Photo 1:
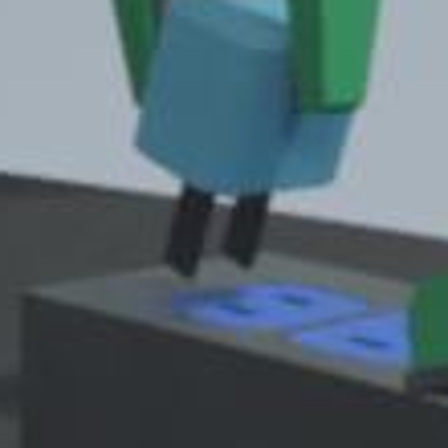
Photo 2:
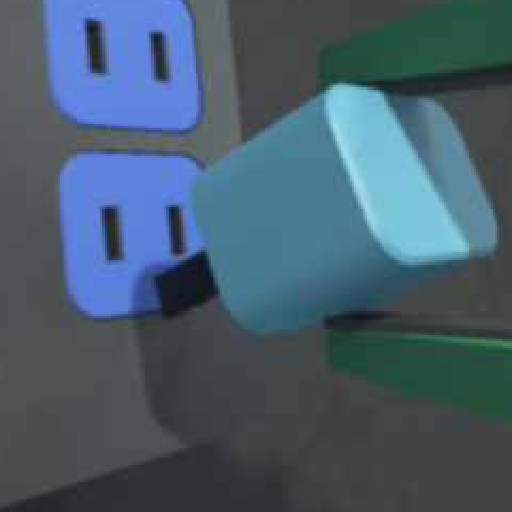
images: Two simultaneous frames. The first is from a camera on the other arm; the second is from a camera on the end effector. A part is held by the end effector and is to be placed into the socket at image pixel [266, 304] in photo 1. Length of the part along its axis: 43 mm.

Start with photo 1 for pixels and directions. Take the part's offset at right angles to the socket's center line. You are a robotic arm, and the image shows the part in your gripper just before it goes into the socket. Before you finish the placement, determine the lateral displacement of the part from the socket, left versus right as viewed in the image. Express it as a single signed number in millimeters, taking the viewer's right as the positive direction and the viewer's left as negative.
-9.5 mm
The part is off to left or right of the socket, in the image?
Left
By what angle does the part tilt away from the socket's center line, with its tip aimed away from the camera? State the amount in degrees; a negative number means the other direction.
+12
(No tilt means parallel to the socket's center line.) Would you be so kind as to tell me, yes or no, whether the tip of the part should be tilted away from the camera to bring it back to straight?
No
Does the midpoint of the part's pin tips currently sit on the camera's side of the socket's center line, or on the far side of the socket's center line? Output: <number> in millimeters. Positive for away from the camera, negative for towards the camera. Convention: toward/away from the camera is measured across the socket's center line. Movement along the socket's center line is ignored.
+4.6
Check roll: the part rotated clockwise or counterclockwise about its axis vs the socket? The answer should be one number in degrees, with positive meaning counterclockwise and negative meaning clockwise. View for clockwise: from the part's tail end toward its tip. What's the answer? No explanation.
0
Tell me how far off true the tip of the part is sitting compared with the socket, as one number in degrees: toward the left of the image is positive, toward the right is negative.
12°
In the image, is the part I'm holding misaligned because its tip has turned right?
No
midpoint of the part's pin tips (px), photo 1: (207, 267)
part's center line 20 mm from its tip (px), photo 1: (237, 152)
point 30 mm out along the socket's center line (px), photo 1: (273, 116)
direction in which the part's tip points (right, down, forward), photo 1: [-0.27, 0.82, 0.51]
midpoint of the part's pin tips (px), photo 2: (192, 295)
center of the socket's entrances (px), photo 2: (145, 232)
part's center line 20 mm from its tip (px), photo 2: (288, 243)
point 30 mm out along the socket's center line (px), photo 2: (304, 208)
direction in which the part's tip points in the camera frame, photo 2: [-0.72, 0.42, 0.56]
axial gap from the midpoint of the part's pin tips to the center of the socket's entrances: 4.9 mm
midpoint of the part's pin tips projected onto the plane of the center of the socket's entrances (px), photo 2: (169, 297)
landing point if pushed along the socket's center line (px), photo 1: (206, 296)
